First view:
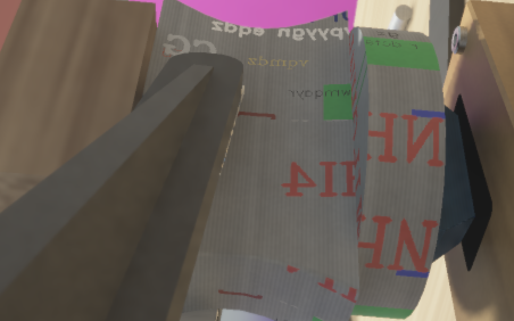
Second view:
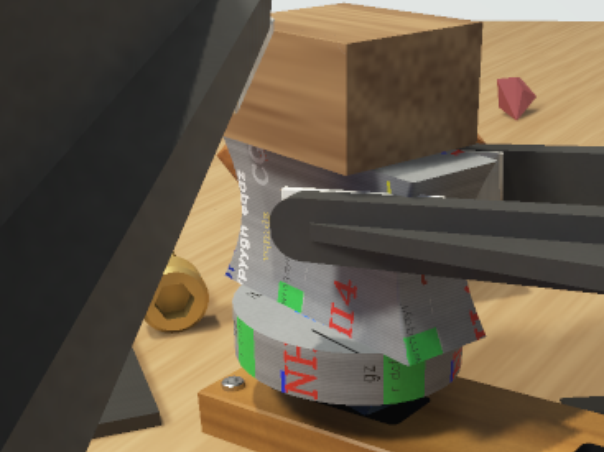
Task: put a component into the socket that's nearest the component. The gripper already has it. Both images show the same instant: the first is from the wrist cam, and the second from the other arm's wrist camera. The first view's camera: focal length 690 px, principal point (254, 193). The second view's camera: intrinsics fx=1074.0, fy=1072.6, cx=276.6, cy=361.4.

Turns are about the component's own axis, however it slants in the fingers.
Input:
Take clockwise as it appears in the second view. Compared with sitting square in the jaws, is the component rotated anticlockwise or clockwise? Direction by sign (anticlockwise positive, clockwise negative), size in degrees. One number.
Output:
-24.6
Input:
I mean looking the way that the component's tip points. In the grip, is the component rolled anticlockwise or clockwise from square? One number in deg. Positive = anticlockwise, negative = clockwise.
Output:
-24.6
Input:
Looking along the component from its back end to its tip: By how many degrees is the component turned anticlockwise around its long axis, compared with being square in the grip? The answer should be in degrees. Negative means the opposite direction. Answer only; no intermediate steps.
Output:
-24.6
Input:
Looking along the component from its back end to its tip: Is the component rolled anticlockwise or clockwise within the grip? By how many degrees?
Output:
24.6° clockwise
